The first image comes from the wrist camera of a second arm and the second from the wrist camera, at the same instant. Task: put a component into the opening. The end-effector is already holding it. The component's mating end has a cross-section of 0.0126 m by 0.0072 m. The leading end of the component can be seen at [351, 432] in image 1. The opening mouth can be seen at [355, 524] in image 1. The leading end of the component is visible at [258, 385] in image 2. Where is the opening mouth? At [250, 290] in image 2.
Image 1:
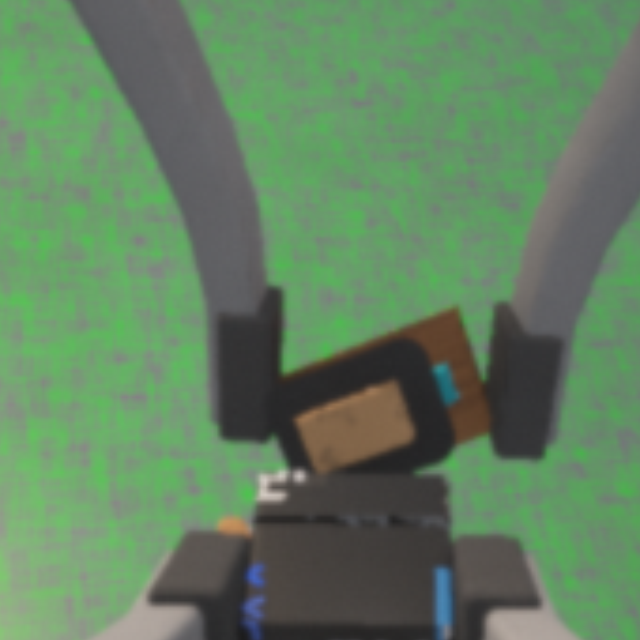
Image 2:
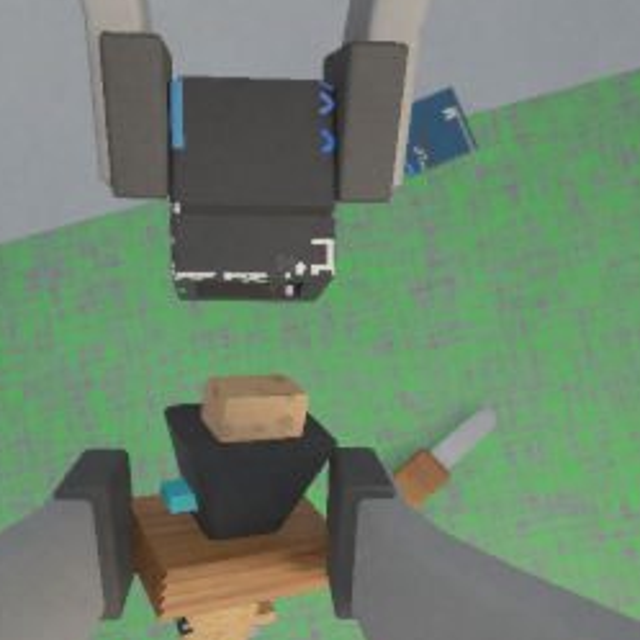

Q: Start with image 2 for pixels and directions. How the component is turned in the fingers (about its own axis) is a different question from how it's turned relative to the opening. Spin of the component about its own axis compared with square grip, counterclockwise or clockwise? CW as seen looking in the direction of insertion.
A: Clockwise
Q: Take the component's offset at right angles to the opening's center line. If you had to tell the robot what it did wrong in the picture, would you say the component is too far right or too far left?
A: I'd say it's too far right.
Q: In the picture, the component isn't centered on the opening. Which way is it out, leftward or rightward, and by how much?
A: Rightward, 1 mm
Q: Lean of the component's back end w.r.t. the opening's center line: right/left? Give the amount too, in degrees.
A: Left, 9 degrees
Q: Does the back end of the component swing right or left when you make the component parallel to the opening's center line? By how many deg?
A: Right, 9 degrees
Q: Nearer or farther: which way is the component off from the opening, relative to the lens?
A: Nearer
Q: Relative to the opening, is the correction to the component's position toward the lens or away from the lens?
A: Away from the lens
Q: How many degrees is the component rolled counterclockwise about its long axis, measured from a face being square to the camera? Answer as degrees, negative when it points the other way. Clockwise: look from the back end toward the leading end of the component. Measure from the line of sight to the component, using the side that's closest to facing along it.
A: -29
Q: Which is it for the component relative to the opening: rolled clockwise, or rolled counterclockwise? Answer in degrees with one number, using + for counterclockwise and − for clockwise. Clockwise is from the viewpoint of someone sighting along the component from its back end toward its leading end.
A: -23
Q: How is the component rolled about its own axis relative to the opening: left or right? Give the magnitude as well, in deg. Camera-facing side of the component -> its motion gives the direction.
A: Right, 23 degrees
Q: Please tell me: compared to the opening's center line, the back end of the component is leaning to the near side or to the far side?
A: Far side
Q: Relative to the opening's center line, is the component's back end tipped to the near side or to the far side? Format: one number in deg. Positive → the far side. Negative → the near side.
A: 27
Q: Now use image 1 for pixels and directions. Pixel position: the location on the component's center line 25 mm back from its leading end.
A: [380, 405]
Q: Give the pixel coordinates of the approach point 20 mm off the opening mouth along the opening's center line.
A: [360, 421]
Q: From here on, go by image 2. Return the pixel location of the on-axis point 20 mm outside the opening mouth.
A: [251, 435]
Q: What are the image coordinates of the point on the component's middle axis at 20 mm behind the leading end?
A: [237, 505]
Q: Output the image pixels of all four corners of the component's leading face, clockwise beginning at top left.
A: [208, 376], [285, 374], [307, 394], [228, 398]
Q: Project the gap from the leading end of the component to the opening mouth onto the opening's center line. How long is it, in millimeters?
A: 13 mm
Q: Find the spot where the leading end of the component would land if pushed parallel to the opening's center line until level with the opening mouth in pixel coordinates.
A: [257, 285]
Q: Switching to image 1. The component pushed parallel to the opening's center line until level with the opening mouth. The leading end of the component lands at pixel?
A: [347, 503]
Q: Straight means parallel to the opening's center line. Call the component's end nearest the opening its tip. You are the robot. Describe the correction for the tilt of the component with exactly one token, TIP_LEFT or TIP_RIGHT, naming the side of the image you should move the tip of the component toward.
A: TIP_RIGHT
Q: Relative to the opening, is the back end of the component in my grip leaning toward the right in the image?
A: Yes
